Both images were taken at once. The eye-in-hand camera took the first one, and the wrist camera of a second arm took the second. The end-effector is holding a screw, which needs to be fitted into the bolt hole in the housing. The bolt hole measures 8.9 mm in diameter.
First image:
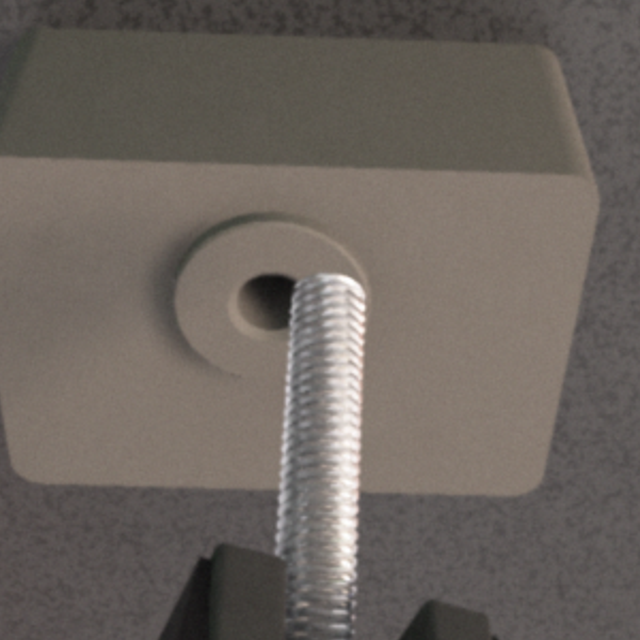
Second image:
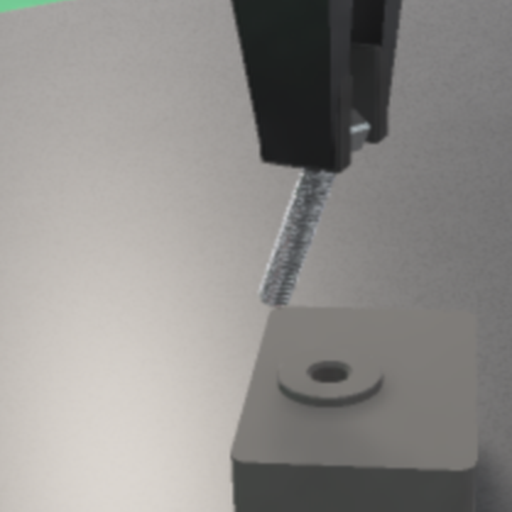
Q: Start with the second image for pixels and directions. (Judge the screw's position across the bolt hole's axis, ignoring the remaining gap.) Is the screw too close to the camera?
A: No.
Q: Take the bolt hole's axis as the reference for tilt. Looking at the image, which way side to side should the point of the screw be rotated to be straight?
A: Right
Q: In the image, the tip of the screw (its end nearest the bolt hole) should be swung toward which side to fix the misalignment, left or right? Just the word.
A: right
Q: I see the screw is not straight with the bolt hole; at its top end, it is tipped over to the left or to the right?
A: It is tipped to the right.
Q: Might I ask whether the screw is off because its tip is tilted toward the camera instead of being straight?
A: No
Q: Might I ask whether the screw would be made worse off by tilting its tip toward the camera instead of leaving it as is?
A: No
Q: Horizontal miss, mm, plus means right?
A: -13 mm
